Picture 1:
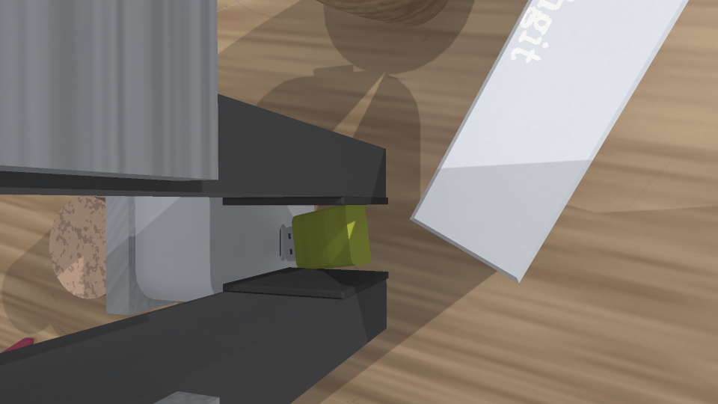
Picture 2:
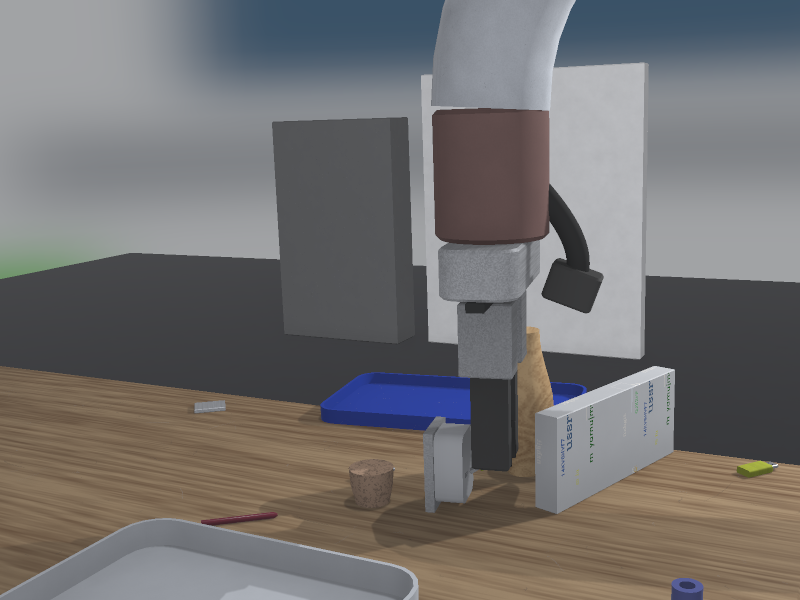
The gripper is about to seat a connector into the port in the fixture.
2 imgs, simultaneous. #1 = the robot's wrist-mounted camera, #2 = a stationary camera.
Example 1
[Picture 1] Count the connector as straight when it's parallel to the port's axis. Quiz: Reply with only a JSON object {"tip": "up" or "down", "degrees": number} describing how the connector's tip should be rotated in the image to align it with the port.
{"tip": "up", "degrees": 5}

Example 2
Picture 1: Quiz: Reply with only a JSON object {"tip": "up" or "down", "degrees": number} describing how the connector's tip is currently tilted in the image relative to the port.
{"tip": "down", "degrees": 5}

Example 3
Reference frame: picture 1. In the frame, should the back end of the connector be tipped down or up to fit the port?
down

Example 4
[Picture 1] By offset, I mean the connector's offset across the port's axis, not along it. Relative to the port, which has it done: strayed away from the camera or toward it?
toward

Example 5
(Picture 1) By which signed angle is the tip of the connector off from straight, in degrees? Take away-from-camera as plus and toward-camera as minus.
+32°

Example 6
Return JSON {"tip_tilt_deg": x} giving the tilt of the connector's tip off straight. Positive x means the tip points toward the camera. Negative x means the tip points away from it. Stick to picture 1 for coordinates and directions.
{"tip_tilt_deg": -32}

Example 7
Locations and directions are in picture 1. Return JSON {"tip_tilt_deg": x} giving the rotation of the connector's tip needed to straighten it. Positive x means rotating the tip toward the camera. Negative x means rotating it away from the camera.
{"tip_tilt_deg": 32}
